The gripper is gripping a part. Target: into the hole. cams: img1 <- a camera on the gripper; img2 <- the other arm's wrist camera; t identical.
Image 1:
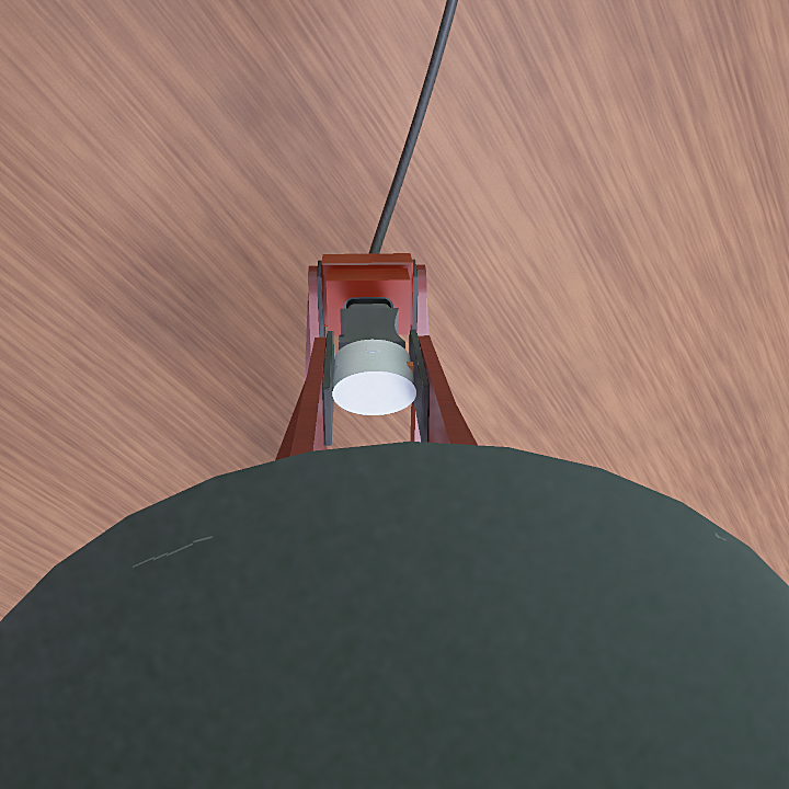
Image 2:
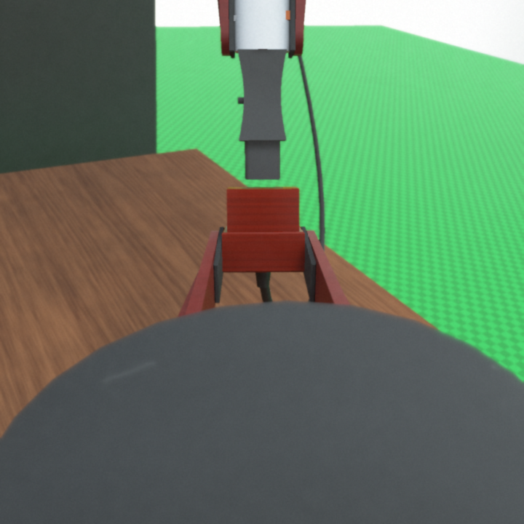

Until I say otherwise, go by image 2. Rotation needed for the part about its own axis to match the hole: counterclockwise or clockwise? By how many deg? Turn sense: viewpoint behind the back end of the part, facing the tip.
0.0°

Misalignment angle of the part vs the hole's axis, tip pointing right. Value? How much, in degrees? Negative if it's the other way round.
0.0
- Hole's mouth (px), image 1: [368, 308]
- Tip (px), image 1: [368, 310]
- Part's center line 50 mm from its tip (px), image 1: [373, 383]
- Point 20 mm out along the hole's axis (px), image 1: [370, 332]
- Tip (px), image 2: [262, 179]
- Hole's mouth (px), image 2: [262, 187]
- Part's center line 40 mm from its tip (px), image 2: [261, 37]
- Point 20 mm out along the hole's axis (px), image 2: [262, 118]
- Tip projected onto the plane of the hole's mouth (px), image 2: [262, 187]
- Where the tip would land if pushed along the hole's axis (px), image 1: [368, 308]
